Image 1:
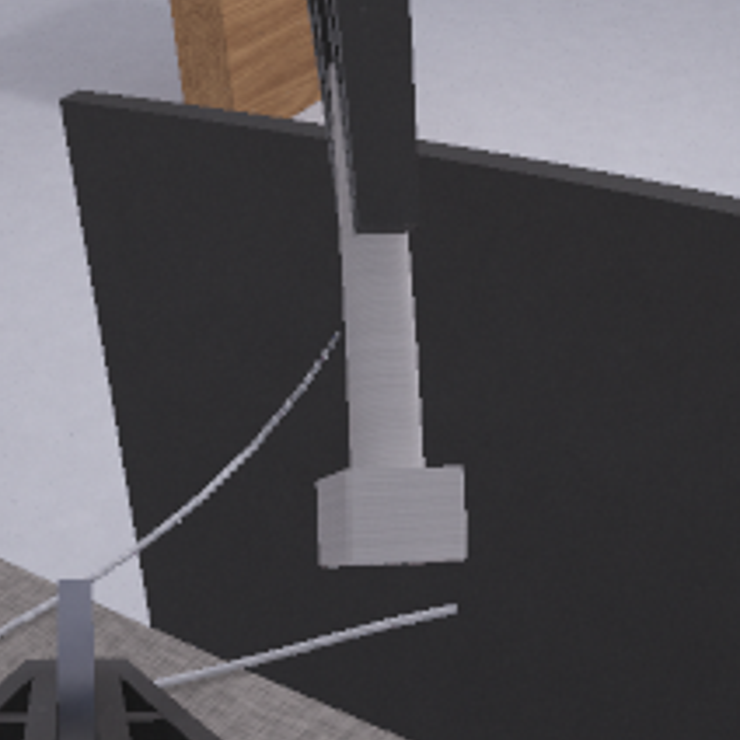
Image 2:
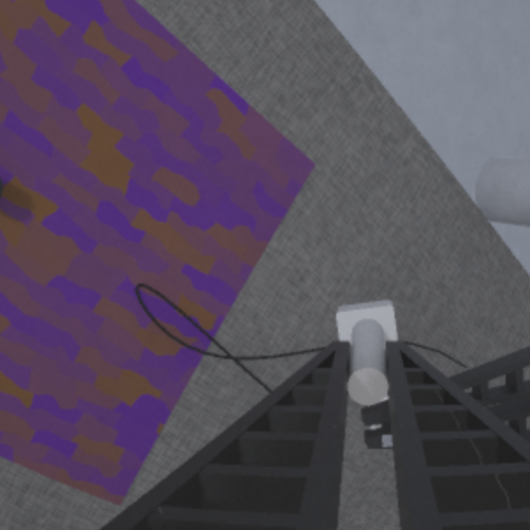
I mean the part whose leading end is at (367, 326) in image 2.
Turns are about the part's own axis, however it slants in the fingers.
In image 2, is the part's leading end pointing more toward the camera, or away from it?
away
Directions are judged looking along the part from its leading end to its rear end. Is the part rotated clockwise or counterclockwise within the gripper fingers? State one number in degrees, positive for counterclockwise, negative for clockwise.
-7
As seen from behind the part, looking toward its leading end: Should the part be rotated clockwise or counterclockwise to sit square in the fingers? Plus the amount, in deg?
clockwise, 7°
